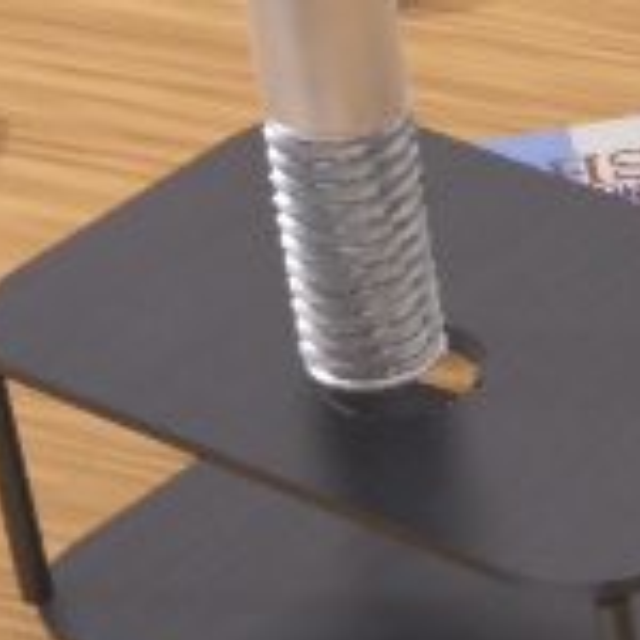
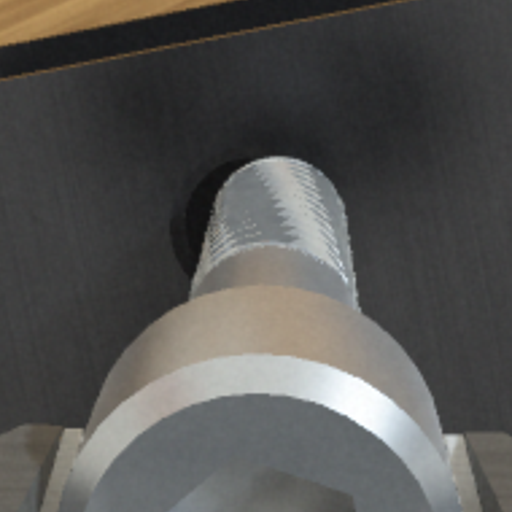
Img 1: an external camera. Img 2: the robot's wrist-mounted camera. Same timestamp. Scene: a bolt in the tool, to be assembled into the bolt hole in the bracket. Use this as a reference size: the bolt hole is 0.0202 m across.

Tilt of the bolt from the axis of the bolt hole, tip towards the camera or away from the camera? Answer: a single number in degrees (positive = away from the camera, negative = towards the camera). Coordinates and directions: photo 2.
0

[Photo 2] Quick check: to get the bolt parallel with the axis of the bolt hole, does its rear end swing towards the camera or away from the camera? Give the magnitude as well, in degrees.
0 deg

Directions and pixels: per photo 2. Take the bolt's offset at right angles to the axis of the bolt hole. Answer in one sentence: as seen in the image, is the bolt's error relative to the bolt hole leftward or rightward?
Its error is rightward.

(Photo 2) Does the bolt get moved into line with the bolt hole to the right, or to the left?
left

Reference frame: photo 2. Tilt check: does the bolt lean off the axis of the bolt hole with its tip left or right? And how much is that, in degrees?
Right, 1 deg

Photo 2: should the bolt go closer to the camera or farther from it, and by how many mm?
farther from the camera, 2 mm

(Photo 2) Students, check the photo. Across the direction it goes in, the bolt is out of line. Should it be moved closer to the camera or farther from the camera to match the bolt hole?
Farther

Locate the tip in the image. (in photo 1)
[374, 354]

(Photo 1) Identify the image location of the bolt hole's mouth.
[401, 369]

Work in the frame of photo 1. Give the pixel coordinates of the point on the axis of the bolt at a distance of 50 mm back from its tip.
[323, 22]

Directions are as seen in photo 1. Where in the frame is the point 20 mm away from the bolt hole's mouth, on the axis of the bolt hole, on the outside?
[380, 239]

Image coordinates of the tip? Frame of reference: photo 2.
[278, 220]

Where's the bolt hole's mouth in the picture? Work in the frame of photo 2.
[251, 227]

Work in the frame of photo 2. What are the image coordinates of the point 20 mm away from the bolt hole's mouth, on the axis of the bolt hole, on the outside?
[248, 277]

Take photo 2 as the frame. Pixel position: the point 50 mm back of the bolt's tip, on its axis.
[269, 376]

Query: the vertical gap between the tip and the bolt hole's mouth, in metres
0.001 m

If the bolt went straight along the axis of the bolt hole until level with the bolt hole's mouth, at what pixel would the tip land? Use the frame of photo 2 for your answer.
[278, 217]

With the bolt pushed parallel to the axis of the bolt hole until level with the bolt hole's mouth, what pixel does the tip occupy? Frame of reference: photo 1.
[375, 362]

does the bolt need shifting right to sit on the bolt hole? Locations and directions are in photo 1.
yes

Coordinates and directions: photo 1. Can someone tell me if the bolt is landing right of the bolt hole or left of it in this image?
It's landing left of it.
